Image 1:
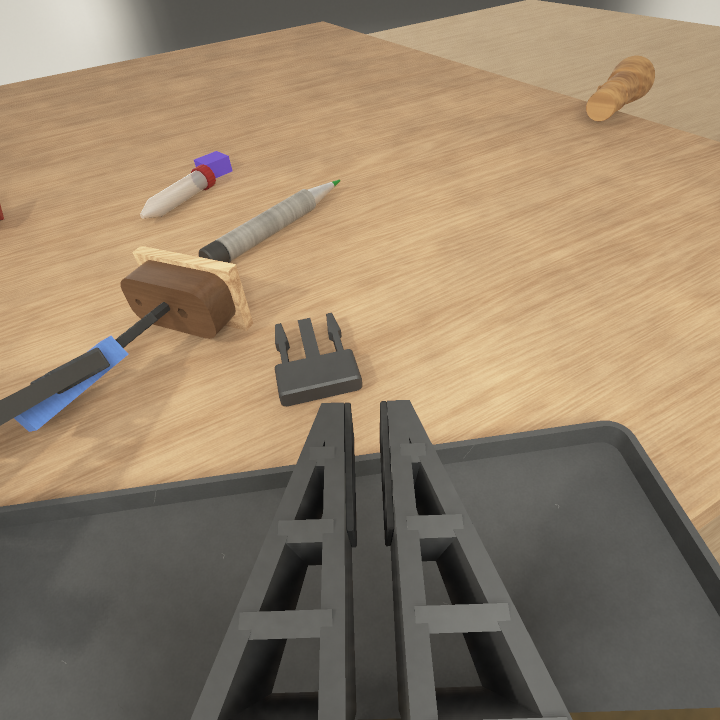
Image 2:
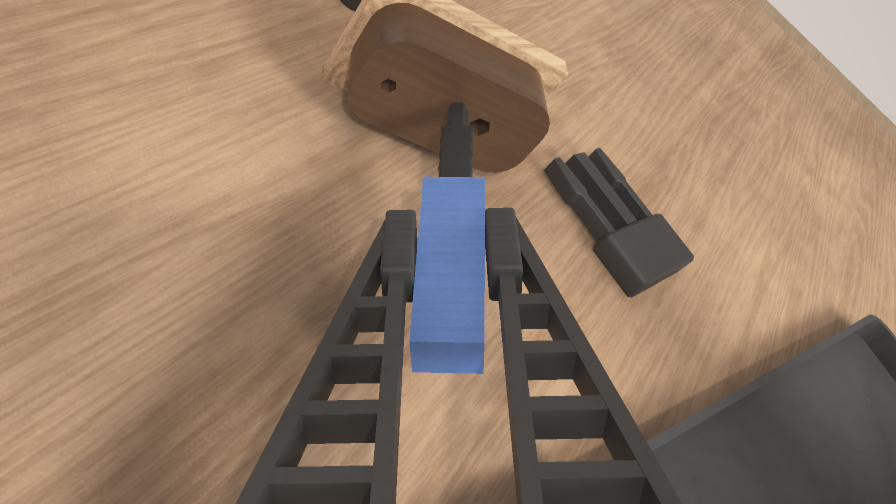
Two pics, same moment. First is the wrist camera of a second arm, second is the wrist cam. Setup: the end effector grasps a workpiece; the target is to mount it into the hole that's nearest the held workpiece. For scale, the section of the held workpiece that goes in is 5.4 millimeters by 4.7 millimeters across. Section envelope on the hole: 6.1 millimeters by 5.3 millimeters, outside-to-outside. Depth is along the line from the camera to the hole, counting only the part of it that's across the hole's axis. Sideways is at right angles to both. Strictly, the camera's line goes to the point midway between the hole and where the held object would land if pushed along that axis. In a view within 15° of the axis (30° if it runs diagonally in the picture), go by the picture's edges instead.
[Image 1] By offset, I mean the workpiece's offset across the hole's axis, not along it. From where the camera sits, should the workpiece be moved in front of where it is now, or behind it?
in front
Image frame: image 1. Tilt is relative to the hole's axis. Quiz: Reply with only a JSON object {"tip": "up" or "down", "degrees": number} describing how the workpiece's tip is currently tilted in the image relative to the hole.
{"tip": "down", "degrees": 3}
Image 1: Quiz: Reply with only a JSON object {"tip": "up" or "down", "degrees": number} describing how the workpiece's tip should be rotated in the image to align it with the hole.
{"tip": "up", "degrees": 3}
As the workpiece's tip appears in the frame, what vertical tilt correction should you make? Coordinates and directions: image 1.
Tip tilted up
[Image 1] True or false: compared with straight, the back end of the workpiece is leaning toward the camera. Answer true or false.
false
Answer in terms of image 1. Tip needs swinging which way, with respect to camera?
Away from the camera.
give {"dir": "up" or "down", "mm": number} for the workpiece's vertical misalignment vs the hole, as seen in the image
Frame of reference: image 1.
{"dir": "up", "mm": 7.3}
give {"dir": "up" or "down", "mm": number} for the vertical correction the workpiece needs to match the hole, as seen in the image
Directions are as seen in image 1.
{"dir": "down", "mm": 7.3}
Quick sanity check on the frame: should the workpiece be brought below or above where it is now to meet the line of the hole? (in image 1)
Below
